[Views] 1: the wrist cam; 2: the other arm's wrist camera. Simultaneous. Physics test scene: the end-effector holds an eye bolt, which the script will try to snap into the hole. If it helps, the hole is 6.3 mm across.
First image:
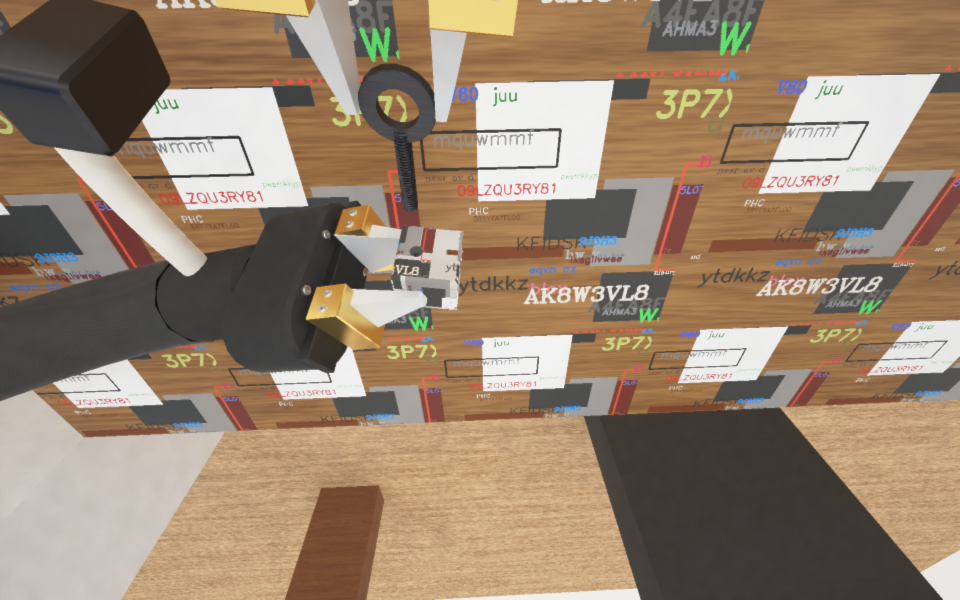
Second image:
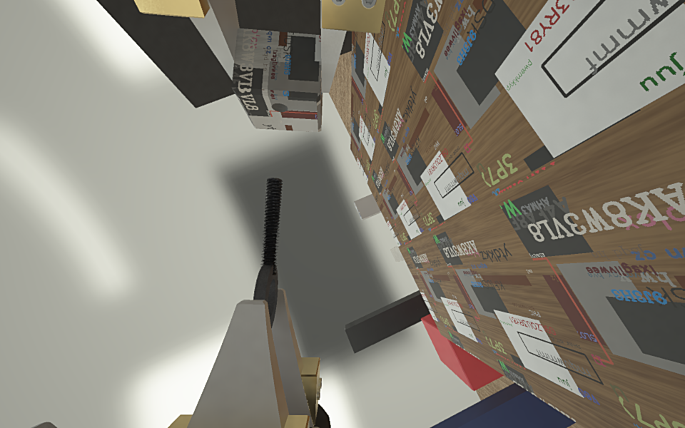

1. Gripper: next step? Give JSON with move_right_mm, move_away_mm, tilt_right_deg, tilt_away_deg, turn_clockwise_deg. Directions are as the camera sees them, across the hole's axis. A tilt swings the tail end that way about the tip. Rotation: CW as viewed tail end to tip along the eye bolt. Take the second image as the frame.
{"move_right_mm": 0.0, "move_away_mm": 0.0, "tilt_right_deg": 0, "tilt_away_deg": 0, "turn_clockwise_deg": 0}
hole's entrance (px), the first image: (416, 251)
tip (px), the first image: (410, 207)
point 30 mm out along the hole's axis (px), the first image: (410, 205)
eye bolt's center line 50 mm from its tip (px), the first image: (395, 81)
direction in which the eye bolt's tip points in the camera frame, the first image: [-0.09, 0.51, 0.86]
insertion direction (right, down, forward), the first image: [-0.09, 0.51, 0.86]
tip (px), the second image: (274, 179)
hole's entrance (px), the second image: (279, 107)
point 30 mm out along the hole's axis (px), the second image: (274, 181)
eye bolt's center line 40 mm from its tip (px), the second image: (267, 290)
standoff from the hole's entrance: 29.3 mm
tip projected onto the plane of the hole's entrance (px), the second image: (279, 107)
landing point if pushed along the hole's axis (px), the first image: (416, 251)

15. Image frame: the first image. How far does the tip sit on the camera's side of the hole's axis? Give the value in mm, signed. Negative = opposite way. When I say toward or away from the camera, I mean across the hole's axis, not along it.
0.0

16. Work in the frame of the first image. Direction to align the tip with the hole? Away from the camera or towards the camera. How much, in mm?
0.0 mm
